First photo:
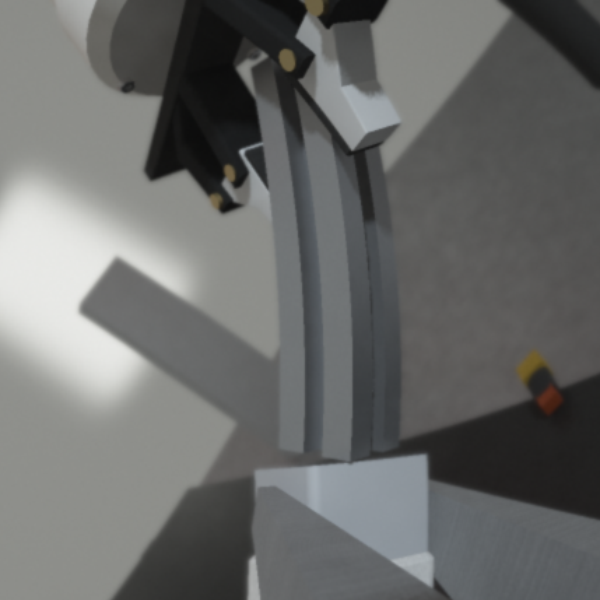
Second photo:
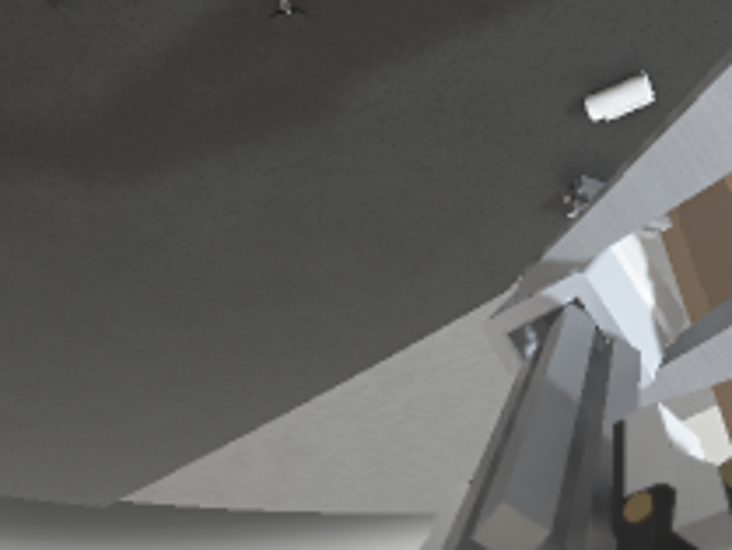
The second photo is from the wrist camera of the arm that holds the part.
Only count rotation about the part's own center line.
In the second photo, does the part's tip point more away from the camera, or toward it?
Away
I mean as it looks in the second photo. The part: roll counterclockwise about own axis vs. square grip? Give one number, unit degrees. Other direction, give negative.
+22
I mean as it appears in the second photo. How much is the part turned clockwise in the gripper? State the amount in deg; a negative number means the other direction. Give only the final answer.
-22
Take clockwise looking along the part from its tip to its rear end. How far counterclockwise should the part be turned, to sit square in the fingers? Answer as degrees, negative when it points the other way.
+22
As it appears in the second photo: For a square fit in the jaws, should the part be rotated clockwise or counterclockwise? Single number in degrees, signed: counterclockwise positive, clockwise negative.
-22
